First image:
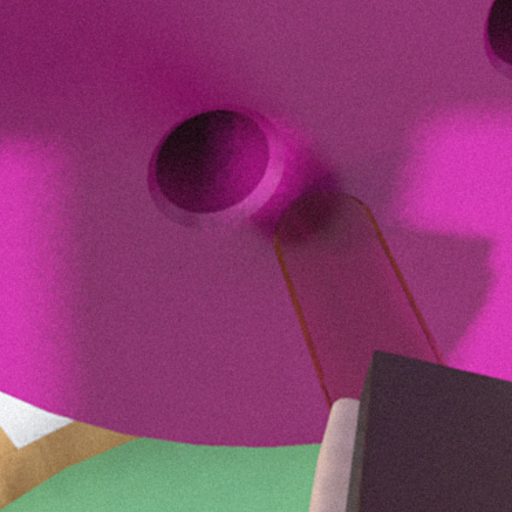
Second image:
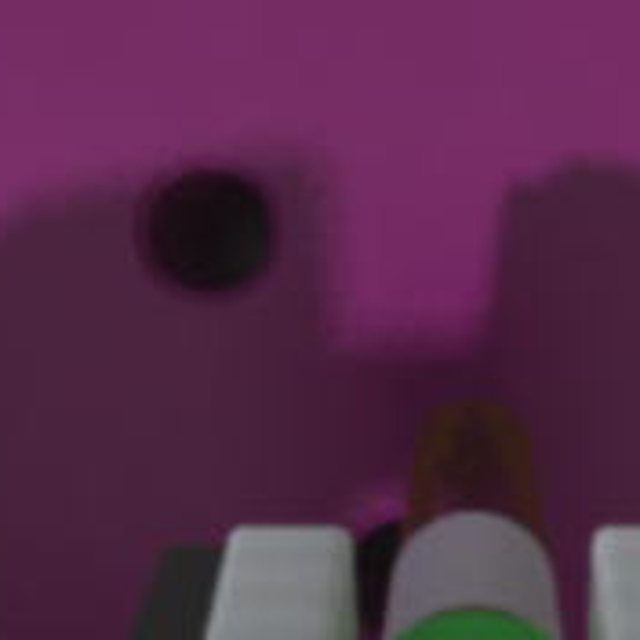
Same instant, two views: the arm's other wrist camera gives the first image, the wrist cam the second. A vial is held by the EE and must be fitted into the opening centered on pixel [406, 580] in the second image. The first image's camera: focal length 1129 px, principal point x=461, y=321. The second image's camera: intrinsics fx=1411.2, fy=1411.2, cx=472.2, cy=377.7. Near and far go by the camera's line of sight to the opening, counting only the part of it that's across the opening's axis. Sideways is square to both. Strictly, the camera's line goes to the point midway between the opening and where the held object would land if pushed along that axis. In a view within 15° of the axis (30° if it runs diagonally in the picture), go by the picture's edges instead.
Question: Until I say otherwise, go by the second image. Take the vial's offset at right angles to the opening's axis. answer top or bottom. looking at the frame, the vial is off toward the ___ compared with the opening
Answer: top

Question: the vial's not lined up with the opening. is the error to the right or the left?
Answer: to the right

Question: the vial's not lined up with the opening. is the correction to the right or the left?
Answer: to the left

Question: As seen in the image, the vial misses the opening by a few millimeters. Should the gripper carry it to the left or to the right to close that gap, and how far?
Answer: To the left, 5.7 mm

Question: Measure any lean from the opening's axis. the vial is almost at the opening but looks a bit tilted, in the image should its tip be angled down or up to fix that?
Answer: its tip should be angled down.
